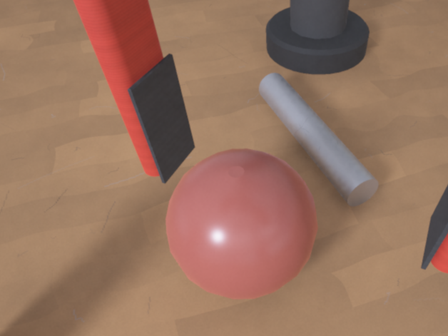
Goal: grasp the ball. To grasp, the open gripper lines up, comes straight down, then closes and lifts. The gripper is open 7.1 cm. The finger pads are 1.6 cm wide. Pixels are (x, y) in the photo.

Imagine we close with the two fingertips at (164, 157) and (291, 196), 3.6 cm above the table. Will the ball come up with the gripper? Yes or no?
No
